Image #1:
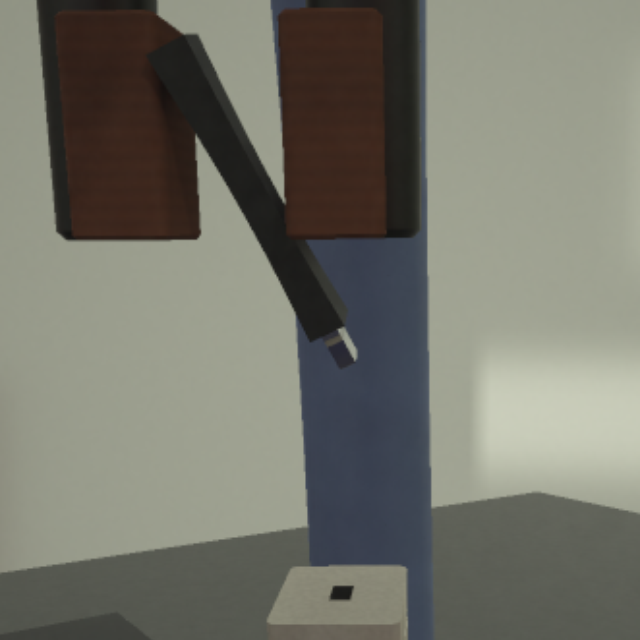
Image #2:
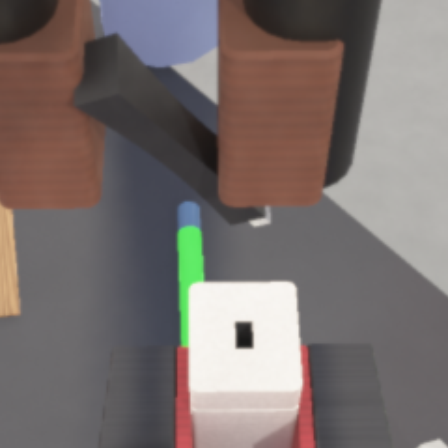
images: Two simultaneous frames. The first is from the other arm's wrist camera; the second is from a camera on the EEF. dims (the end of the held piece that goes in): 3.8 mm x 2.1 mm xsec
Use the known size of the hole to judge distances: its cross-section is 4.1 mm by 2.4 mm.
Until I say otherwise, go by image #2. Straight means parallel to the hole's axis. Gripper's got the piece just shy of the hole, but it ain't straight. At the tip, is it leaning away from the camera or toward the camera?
Away
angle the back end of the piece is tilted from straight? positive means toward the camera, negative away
+15.9°
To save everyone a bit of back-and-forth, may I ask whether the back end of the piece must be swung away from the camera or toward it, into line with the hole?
Away
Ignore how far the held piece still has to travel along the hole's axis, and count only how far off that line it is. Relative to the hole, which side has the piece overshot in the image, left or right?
Right
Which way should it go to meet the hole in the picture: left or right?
Left
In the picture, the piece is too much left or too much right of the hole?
Too much right
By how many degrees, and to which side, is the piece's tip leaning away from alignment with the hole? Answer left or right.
23.6 degrees, right
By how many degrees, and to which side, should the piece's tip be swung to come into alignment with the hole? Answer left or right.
23.6 degrees, left
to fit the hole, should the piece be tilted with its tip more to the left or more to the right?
left
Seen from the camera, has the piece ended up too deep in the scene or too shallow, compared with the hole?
Too deep
